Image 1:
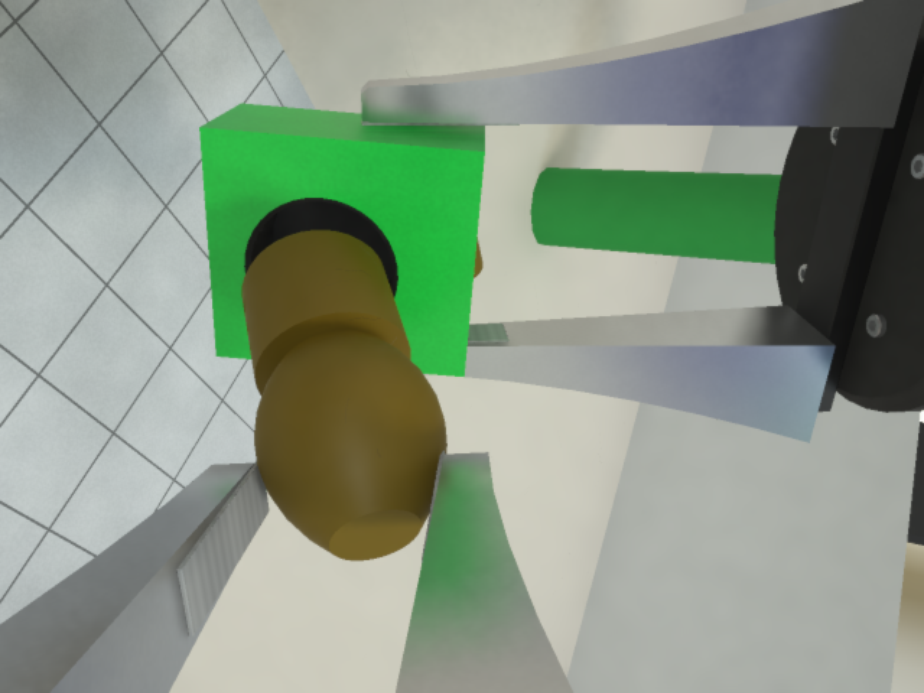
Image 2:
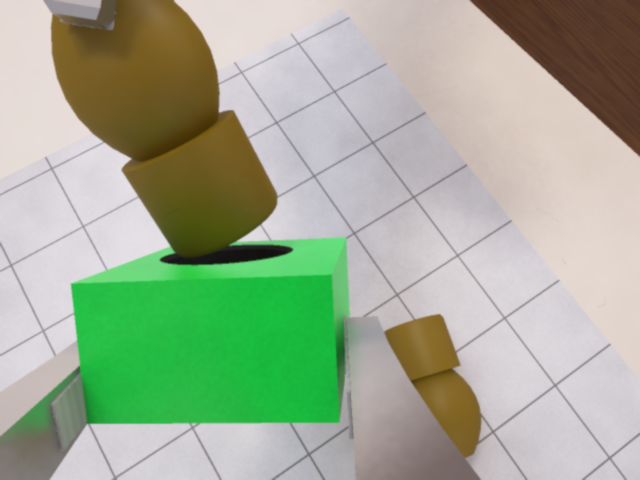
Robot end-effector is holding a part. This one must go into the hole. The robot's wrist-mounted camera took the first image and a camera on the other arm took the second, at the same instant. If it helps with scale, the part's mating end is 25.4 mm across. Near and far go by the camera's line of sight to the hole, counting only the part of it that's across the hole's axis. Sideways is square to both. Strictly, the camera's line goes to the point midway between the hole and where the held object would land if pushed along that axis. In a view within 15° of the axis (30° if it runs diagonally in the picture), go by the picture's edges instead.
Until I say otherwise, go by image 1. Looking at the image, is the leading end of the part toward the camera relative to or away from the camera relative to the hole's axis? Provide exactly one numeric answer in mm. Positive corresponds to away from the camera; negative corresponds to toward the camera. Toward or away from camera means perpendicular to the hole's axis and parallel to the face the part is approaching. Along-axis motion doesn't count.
0
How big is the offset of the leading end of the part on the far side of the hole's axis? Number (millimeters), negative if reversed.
0
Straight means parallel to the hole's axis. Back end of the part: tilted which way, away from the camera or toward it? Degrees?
Away from the camera, 10°
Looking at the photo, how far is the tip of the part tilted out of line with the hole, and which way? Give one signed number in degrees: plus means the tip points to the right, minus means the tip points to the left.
-27°
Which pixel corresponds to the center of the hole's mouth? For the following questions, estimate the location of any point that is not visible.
(321, 273)
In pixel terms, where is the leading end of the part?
(314, 283)
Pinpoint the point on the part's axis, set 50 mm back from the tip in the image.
(373, 525)
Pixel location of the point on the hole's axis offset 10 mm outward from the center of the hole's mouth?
(310, 293)
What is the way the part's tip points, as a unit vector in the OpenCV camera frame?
[-0.28, -0.72, 0.63]
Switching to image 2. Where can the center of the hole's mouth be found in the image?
(227, 253)
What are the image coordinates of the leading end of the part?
(227, 224)
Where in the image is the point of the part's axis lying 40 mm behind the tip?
(124, 47)
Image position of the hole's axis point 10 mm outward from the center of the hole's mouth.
(224, 207)
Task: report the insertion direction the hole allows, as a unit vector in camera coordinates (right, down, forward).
[0.05, 0.99, 0.12]
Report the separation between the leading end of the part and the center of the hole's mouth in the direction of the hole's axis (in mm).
6 mm
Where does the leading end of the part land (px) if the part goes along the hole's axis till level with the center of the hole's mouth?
(229, 253)
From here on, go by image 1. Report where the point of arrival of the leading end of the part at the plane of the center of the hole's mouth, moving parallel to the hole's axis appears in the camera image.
(321, 270)
